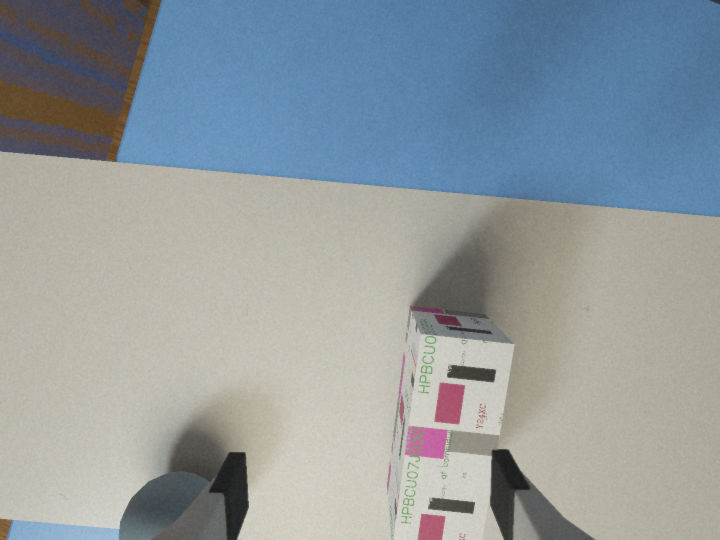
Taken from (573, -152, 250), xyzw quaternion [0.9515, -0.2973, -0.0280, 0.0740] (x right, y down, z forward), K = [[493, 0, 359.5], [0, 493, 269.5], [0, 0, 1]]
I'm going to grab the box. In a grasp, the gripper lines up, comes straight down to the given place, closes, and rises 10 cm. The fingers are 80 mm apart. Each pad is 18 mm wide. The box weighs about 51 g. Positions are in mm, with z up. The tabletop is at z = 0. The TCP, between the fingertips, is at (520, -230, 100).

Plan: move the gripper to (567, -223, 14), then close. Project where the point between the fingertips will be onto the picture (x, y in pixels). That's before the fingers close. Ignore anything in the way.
(436, 318)

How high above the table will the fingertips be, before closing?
14 mm

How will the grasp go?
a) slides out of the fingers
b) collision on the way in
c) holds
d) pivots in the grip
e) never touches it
c

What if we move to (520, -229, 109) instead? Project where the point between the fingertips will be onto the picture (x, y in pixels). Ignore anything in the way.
(368, 493)

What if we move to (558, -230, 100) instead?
(464, 418)

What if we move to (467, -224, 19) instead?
(273, 432)
